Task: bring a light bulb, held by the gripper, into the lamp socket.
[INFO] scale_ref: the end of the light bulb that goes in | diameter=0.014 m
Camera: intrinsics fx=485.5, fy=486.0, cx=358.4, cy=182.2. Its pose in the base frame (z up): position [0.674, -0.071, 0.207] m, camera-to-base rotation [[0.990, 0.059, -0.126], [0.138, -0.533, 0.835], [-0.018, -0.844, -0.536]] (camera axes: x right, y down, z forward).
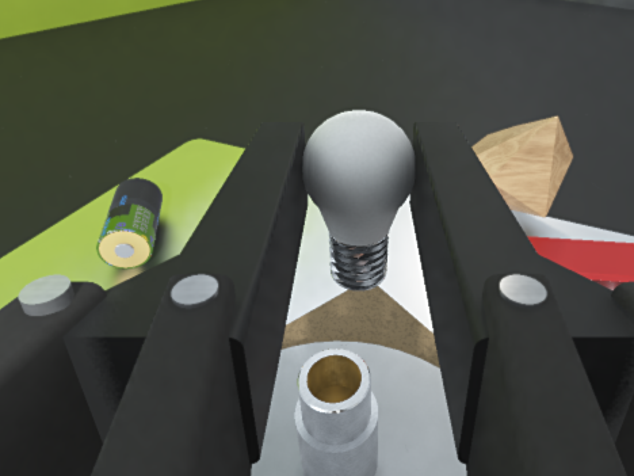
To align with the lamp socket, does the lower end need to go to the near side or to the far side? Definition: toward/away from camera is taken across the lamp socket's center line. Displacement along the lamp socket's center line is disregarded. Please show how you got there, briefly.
Lower end at [358, 271], lamp socket at [334, 377]
Gap along the axis ≈ 33.7 mm
Pushed straight in, it lands at [361, 362]
Its miss has a component of 13.7 px to the far side
Scale that way ≈ 3.15 px/mm
Offset = 13.7 / 3.15 = 4.3 mm
=> near side

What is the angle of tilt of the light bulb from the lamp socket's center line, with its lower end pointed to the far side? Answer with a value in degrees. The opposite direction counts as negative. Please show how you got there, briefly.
If it were straight, the light bulb would be seen about 47° from end-on
It's seen about 47° from end-on
Its rear end leans 47 - 47 = 0°
=> 0

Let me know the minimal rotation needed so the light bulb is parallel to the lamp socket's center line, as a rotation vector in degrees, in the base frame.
[0, -1, 0]

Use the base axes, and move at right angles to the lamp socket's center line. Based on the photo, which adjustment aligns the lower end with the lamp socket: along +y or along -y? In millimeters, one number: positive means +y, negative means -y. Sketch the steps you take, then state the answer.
Move right ≈ -7.5 mm, along [0.98, 0.20, 0.00]
Move to the far side ≈ -4.4 mm, along [-0.20, 0.98, 0.00]
y: -7.5 × 0.2 + -4.4 × 0.98 = -5.8 mm
=> -5.8

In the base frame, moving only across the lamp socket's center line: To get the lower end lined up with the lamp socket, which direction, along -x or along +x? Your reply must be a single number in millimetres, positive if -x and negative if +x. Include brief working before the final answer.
Move right ≈ -7.5 mm, along [0.98, 0.20, 0.00]
Move to the far side ≈ -4.4 mm, along [-0.20, 0.98, 0.00]
x: -7.5 × 0.98 + -4.4 × -0.2 = -6.5 mm
=> 6.5

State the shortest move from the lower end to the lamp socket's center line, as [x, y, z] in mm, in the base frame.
[-6.5, -5.8, 0.0]

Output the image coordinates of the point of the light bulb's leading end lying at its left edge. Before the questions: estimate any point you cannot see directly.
[330, 272]

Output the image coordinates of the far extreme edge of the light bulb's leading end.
[357, 253]

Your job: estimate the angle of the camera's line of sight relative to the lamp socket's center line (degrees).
36

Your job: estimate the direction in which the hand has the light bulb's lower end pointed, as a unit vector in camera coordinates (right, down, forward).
[0.00, 0.84, 0.54]

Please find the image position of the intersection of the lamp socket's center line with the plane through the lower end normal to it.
[327, 286]

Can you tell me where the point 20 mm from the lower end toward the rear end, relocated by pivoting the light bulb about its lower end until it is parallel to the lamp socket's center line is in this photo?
[357, 203]
